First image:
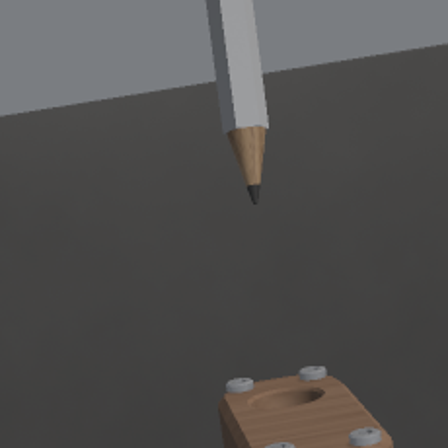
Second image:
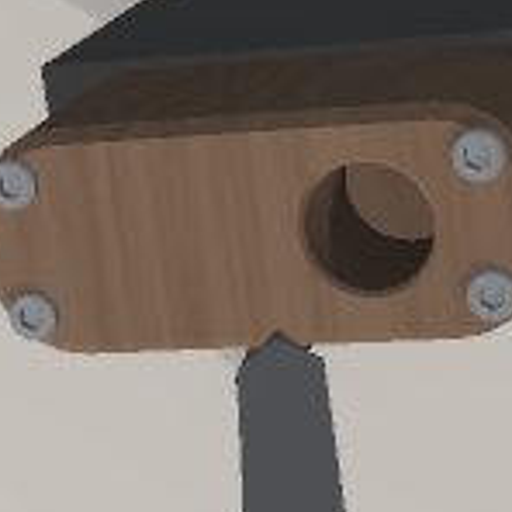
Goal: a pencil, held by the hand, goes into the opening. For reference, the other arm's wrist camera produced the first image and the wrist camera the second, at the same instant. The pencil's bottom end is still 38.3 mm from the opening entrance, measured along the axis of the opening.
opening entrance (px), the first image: (286, 397)
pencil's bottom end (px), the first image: (255, 203)
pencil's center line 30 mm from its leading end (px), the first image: (235, 47)
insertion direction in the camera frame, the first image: [0.14, 0.95, 0.28]
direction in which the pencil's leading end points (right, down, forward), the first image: [0.13, 0.99, 0.00]
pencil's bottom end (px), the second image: (278, 334)
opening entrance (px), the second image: (367, 228)
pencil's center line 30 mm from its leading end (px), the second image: (289, 455)
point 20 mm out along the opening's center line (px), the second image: (323, 284)
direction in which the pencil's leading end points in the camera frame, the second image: [0.00, -0.32, 0.95]
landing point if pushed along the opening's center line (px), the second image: (368, 221)
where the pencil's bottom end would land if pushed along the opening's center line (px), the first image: (281, 397)

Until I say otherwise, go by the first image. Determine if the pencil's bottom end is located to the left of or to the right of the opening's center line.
left

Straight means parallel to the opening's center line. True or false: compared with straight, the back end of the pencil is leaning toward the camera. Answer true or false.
false

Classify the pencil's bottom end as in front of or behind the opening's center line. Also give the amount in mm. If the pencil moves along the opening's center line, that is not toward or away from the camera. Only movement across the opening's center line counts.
behind, 0.1 mm

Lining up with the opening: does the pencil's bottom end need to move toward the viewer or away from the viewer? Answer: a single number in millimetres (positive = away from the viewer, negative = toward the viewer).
-0.1
